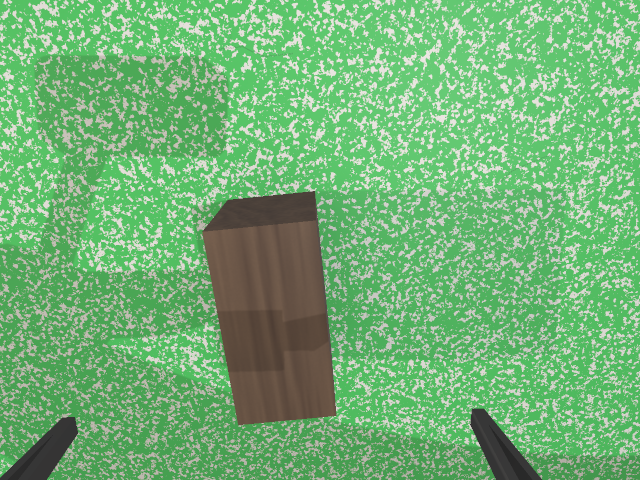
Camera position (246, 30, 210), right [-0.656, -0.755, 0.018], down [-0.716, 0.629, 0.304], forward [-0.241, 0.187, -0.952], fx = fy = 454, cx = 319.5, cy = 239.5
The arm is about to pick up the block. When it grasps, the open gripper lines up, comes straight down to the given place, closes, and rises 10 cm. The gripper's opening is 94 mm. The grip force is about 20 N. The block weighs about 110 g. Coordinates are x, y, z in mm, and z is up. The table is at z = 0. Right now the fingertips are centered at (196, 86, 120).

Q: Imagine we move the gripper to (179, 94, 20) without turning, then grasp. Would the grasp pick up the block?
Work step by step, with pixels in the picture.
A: Open fingertips: (201, 306) and (405, 303)
Their height above the table: 20 mm
Way in: clear.
The fingers overlap it by 33 mm from their tips.
Width at the pads: 42 mm
Once gripped, the pads press on it about 5° from head-on.
Weight: about 110 g
Center of mass: (278, 301), 5 mm horizontally from the middle of where it's gripped
The pads can hold that.
Answer: Yes.

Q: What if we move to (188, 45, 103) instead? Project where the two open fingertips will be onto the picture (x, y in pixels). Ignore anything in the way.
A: (236, 315) and (594, 308)

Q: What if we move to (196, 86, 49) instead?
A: (167, 297) and (410, 293)

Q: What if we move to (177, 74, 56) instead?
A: (220, 321) and (469, 316)
